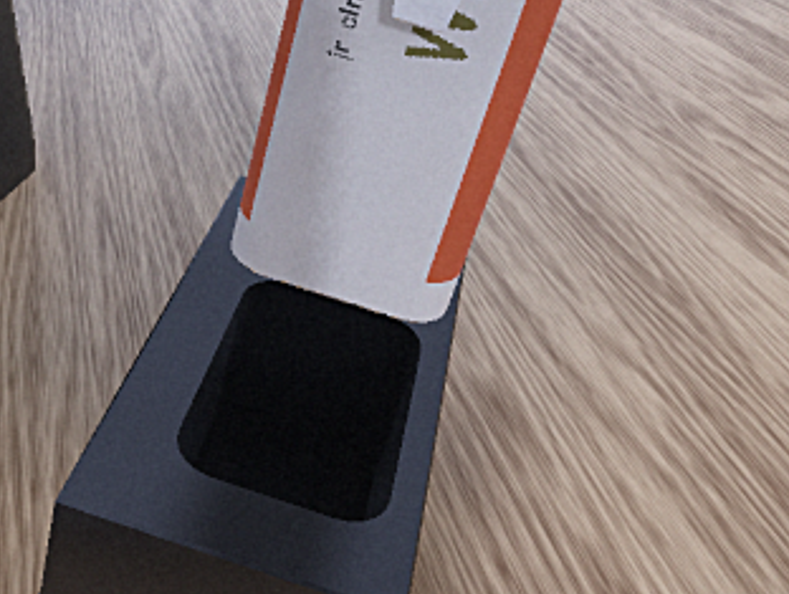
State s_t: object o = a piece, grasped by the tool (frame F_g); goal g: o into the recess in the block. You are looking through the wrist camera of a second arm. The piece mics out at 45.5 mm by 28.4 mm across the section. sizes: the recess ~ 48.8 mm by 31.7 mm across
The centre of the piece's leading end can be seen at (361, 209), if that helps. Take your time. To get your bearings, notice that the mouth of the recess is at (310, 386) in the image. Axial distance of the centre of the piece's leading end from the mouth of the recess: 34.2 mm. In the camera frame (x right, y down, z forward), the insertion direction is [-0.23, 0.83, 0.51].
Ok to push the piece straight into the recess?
Yes. It's lined up and straight, so push it straight in.
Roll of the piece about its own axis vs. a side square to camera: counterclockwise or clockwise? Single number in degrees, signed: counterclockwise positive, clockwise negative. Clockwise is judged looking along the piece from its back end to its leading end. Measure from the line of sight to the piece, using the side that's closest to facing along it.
-1
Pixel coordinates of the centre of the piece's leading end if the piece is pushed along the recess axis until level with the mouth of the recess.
(306, 389)
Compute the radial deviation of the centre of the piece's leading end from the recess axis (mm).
1 mm
